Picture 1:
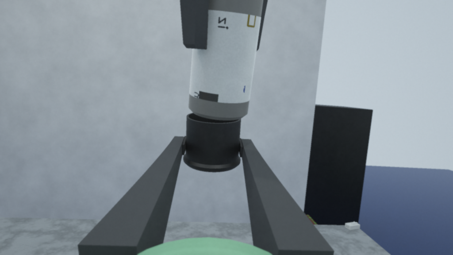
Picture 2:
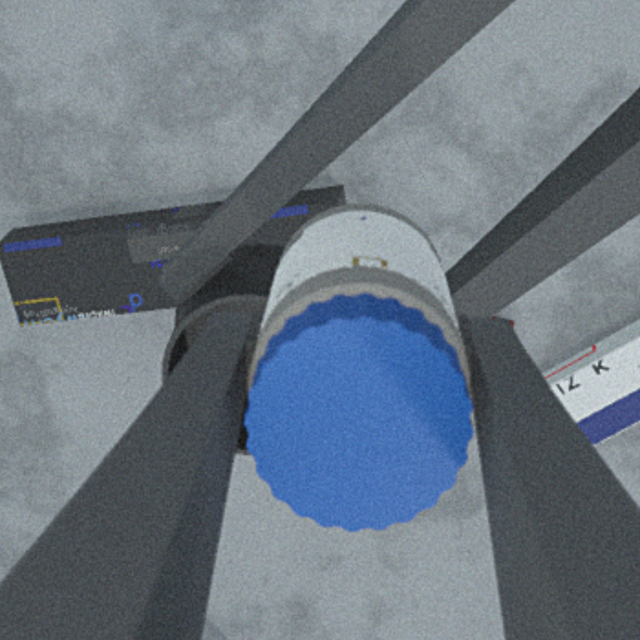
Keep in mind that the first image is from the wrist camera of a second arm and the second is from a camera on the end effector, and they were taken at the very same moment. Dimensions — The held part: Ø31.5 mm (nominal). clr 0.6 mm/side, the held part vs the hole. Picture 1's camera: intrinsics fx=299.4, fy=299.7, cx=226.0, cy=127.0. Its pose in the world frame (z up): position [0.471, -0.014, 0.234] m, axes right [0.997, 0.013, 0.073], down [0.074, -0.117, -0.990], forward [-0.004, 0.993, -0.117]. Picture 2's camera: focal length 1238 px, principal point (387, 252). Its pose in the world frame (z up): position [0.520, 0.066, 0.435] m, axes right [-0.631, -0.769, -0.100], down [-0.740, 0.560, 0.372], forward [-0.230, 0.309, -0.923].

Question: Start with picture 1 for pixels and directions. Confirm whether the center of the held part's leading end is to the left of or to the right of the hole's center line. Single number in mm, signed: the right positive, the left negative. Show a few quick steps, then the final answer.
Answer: Leading end at (217, 112), hole at (213, 116)
Gap along the axis ≈ 9.6 mm
Pushed straight in, it lands at (217, 130)
Its miss has a component of 3.6 px to the right
Scale that way ≈ 1.69 px/mm
Offset = 3.6 / 1.69 = 2.1 mm
Answer: +2.1
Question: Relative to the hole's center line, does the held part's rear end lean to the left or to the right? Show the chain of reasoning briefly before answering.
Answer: Leading end at (217, 112)
50 mm back along its center line: (228, 12)
If it were straight, that would be at (222, 12)
The difference has a component of 5.6 px to the right
At about 2.06 px/mm, that's 5.6 / 2.06 = 2.7 mm
Its rear end leans asin(2.7 / 50) = 3° that way, so its leading end points to the left
Answer: Right
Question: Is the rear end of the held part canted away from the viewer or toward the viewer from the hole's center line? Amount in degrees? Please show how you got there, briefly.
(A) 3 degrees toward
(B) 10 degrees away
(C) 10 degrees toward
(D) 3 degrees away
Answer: If it were straight, the held part would be seen about 78° from end-on
It's seen about 75° from end-on
Its rear end leans 78 - 75 = 3° toward the viewer, so its leading end points away from the viewer
Answer: A
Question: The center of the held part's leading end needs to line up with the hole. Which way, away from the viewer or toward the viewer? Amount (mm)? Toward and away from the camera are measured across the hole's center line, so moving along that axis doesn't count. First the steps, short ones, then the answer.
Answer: Picture 1: leading end at (217, 112), hole at (213, 116)
Picture 2: leading end at (360, 283), hole at (248, 376)
Let g be the gap along the axis, d the offset away from picture 1's camera, and s the offset to the right in picture 1
s ≈ 2.2 mm
In picture 1 it looks 2.4 mm out along the axis: 0.98 g + 0.22 d = 2.4
In picture 2 it looks -21.6 mm out along the axis: 0.41 g + 0.75 d - 0.51 s = -21.6
Solving: g = 9.8 mm, d = -32.6 mm
Answer: Away, 32.6 mm
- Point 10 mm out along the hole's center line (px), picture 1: (214, 101)
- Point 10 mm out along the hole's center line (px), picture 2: (243, 397)
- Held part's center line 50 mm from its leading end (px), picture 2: (359, 368)
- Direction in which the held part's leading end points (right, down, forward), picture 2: [-0.02, -0.23, 0.97]
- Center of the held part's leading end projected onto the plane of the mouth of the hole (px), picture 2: (360, 267)
